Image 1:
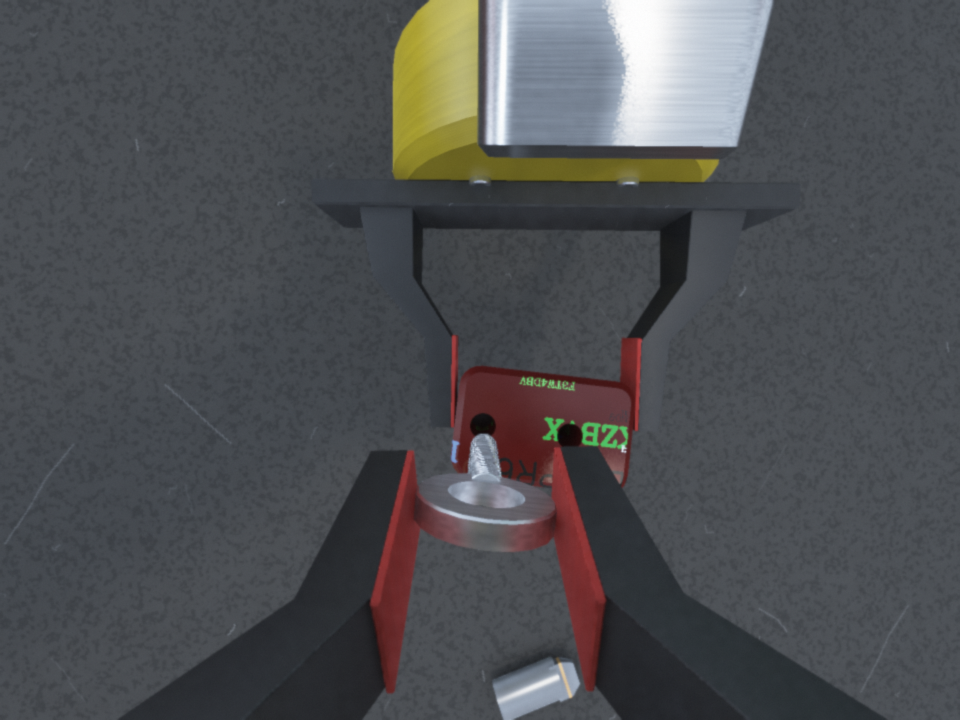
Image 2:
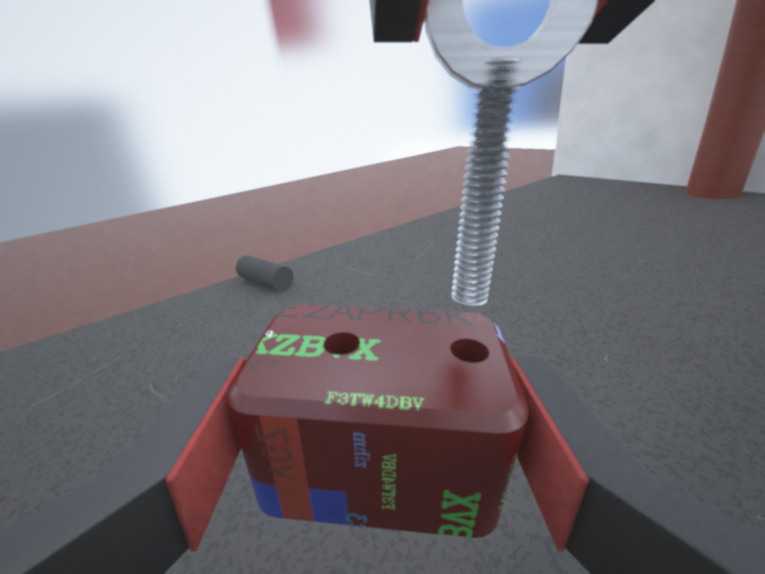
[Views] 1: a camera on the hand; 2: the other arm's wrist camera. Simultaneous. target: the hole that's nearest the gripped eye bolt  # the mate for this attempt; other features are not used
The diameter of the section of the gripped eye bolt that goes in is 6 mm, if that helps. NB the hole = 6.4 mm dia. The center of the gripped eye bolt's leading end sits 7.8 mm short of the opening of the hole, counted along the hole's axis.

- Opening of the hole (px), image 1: (482, 426)
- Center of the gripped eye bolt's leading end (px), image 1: (483, 446)
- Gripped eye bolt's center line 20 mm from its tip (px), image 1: (484, 468)
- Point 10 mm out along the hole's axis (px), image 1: (483, 431)
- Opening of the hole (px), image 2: (469, 350)
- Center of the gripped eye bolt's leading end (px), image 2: (469, 298)
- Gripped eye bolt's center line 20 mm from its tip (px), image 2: (485, 172)
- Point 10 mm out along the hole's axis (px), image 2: (477, 298)
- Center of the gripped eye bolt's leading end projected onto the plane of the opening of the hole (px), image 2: (464, 337)
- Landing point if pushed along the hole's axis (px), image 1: (483, 440)
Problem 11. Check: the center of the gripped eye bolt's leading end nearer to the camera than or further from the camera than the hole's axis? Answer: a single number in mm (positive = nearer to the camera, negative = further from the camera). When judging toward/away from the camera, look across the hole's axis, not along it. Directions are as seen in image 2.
-3.4
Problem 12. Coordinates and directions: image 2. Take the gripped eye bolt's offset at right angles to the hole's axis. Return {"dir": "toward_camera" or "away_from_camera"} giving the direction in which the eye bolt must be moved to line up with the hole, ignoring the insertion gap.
{"dir": "toward_camera"}
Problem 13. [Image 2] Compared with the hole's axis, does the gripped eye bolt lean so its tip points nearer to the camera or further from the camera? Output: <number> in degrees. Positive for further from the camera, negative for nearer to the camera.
-3
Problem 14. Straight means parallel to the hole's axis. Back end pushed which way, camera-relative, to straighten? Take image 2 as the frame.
Toward the camera.
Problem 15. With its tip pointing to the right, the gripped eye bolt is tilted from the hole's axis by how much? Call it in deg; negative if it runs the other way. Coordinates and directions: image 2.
0
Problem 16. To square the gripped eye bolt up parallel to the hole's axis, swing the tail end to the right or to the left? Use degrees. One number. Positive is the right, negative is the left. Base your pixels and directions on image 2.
0
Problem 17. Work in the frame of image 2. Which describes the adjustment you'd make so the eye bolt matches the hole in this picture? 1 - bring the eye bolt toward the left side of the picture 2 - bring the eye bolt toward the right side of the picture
2
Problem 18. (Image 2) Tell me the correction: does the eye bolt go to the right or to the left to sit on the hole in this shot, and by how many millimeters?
To the right, 1.2 millimeters
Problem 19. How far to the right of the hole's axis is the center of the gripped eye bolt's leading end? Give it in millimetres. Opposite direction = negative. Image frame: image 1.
0.1
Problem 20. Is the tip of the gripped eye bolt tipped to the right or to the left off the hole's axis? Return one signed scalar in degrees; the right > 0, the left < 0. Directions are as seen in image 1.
0
